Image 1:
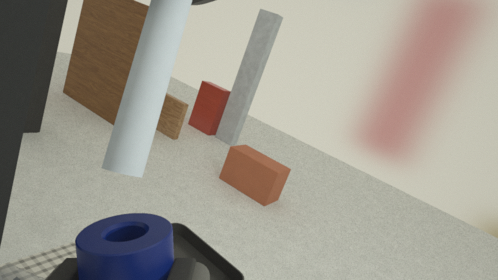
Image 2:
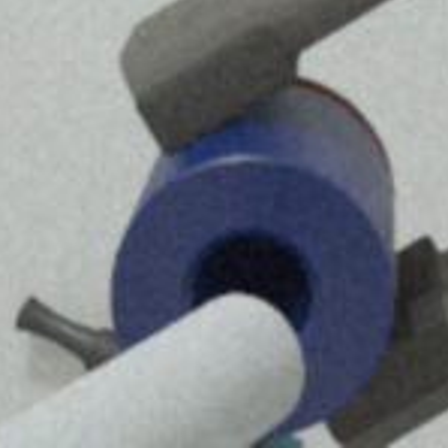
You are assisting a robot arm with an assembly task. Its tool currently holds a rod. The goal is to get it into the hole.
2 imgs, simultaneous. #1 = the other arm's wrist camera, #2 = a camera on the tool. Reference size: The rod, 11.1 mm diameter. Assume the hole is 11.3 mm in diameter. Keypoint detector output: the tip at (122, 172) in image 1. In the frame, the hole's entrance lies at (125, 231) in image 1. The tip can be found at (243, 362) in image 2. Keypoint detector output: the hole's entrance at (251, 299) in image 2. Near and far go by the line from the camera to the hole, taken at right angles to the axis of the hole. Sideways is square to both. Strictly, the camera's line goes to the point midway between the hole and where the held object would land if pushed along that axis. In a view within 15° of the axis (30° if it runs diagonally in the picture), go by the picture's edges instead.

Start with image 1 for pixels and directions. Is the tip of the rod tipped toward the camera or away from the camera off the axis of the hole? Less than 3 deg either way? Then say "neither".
toward
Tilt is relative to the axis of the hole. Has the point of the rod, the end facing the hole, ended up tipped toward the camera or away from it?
Toward the camera
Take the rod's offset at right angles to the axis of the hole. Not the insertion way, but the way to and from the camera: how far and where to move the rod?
1 mm farther from the camera
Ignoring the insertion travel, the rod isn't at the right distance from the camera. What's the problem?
It's too close to the camera.
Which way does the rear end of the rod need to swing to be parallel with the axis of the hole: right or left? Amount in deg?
19 deg left
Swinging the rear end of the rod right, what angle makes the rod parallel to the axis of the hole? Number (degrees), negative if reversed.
-19
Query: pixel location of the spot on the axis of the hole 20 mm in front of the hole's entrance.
(120, 164)
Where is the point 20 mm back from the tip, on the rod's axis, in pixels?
(142, 103)
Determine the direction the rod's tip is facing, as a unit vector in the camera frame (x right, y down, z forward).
[-0.24, 0.96, -0.11]
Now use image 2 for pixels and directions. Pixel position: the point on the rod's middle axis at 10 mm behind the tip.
(186, 401)
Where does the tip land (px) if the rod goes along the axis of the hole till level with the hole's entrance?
(258, 286)
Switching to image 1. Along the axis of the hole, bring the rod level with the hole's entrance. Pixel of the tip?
(126, 232)
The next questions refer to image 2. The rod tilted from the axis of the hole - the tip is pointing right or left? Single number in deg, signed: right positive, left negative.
23
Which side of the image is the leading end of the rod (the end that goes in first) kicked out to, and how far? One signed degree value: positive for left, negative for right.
-23°
